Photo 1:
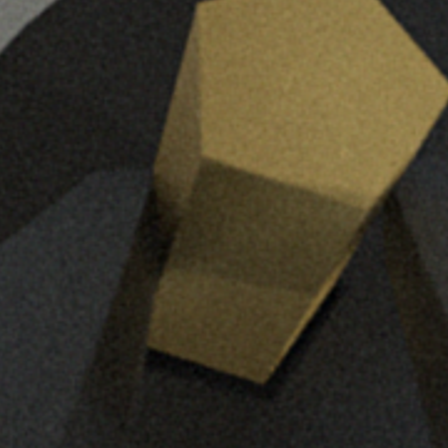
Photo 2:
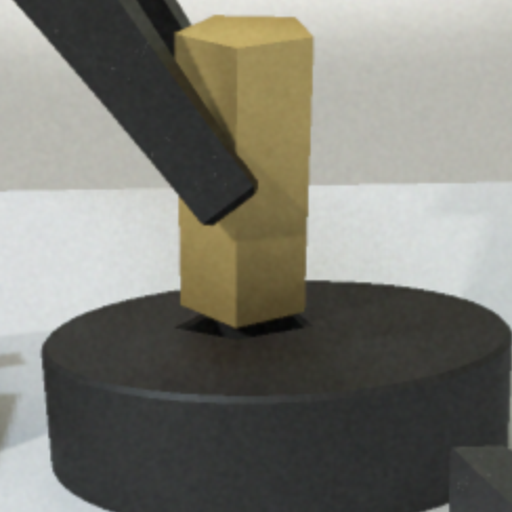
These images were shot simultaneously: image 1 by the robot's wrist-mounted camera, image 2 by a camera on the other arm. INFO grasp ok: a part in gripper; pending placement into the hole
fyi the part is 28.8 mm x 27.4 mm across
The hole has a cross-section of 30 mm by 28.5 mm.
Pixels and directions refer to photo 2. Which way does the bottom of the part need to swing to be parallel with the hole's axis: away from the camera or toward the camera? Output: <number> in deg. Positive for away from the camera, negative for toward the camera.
-12
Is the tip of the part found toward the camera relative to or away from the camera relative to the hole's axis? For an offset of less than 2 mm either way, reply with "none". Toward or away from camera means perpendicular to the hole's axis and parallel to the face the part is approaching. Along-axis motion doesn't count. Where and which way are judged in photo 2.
none
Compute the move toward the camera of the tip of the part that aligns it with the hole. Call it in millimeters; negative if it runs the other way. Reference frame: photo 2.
+0.4
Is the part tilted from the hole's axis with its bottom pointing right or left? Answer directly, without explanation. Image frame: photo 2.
Left
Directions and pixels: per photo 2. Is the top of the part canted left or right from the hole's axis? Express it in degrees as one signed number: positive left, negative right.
-2
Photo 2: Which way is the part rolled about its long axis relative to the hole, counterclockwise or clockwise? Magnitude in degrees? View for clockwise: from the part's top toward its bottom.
Clockwise, 1°
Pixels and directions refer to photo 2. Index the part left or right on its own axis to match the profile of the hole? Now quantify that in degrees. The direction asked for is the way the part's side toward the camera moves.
Right, 1°
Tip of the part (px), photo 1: [226, 284]
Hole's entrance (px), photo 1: [230, 294]
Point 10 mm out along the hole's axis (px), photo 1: [228, 274]
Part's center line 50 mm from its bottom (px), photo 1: [295, 128]
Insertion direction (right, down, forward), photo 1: [0.01, 0.34, 0.94]
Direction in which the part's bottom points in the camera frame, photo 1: [-0.18, 0.40, 0.90]
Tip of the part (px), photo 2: [244, 299]
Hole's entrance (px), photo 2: [245, 321]
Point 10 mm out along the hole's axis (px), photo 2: [243, 279]
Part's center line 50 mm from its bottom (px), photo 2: [246, 82]
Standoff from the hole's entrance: 5.1 mm
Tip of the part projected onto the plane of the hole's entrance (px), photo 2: [245, 321]
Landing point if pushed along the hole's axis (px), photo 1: [227, 294]
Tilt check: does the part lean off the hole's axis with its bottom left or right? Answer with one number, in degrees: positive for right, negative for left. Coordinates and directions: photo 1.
-12
